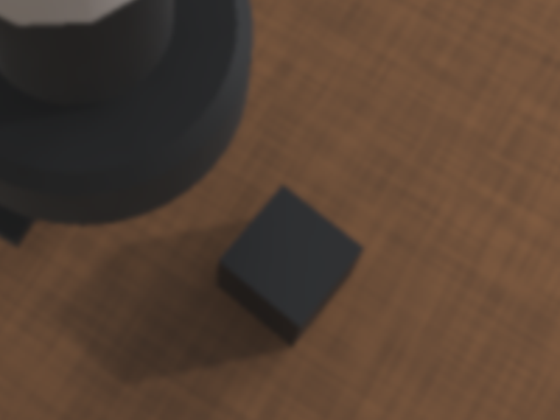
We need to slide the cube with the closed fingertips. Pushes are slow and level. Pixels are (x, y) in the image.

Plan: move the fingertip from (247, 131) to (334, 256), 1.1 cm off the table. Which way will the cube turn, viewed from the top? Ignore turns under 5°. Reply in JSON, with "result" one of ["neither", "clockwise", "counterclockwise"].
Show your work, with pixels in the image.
In the image, it goes mostly down.
The center of mass is at (287, 267).
The push's line passes right of the center of mass.
Pushing down, right of the center of mass, turns it clockwise.
Answer: {"result": "clockwise"}
